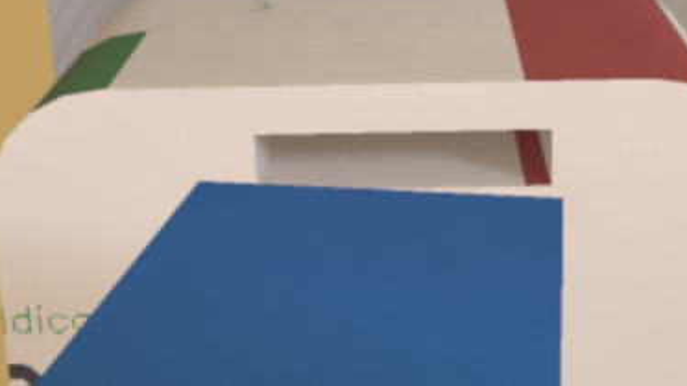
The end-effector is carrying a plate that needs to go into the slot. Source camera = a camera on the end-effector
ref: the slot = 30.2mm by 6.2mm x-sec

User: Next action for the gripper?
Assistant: Tilt the plate's tail end 8.2° to the right and 2.6° further from the camera, pivoting on its tip. Move the plate 0.21 cm to the right and 0.51 cm further from the camera. Then push it straight in.

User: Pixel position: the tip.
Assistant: [377, 222]

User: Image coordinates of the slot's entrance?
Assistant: [403, 160]

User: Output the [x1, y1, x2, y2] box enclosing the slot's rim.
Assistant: [253, 128, 552, 191]

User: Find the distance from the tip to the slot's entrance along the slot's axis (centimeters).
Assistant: 2.16

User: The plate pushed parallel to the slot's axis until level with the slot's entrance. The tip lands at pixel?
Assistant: [385, 112]

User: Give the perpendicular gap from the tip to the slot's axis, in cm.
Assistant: 0.55
